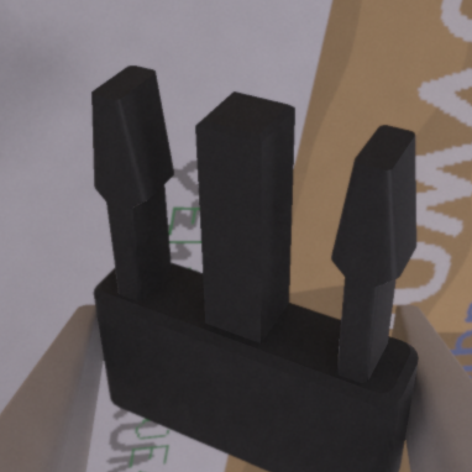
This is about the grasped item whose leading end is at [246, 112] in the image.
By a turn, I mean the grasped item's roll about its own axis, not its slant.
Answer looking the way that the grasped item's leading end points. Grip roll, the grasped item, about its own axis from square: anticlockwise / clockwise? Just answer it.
Anticlockwise
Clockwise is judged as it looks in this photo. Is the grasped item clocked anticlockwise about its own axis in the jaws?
No
